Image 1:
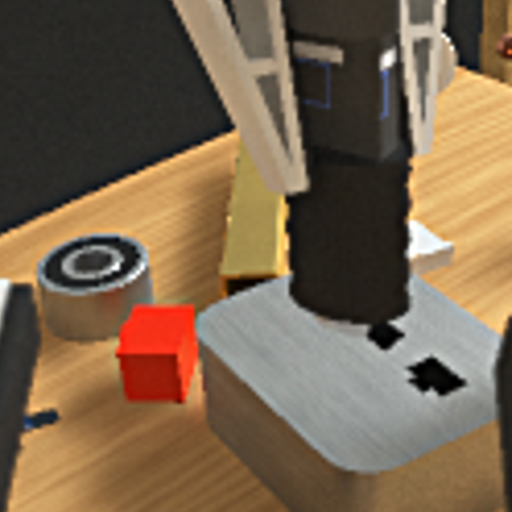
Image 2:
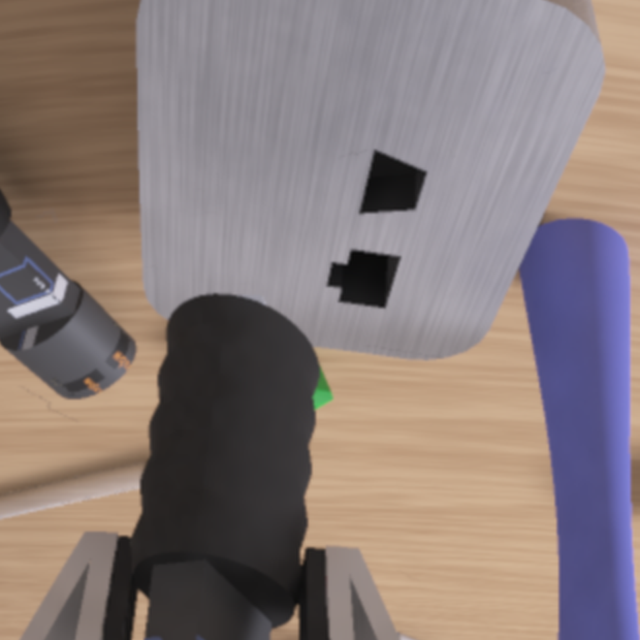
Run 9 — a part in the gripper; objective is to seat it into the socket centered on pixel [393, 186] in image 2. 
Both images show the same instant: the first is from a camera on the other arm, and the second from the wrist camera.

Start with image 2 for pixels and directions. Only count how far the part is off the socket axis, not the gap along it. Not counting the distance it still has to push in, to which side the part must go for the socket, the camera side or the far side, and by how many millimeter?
To the camera side, 10.8 mm.
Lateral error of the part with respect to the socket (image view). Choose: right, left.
Left
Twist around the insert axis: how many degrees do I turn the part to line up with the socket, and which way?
26°, clockwise
